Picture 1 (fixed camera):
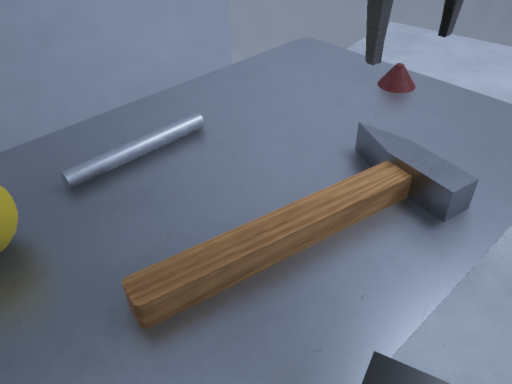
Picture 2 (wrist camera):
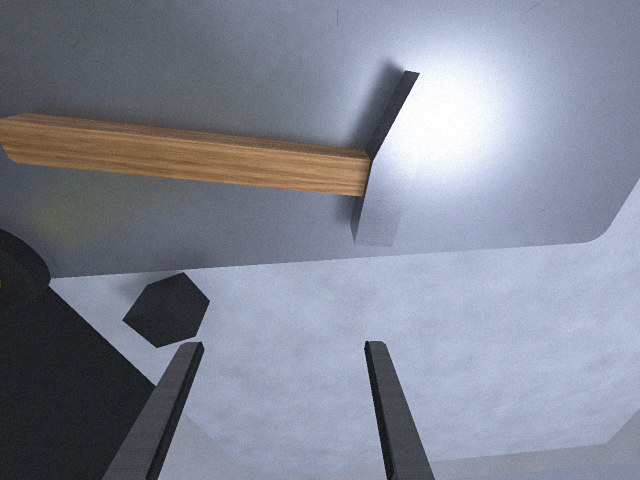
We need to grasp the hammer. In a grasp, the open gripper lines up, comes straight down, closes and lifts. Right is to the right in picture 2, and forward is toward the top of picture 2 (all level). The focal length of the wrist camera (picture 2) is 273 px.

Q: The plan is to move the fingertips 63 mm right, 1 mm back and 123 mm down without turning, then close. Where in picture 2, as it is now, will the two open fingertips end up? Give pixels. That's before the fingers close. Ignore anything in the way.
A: (341, 200) and (420, 201)

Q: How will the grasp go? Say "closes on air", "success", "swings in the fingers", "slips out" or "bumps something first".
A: success

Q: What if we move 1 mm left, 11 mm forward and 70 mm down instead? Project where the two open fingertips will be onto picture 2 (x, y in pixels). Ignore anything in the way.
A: (238, 224) and (345, 225)

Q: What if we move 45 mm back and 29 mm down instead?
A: (239, 349) and (349, 348)

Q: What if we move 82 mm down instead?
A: (246, 229) and (344, 230)

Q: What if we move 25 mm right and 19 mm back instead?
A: (274, 372) and (418, 370)
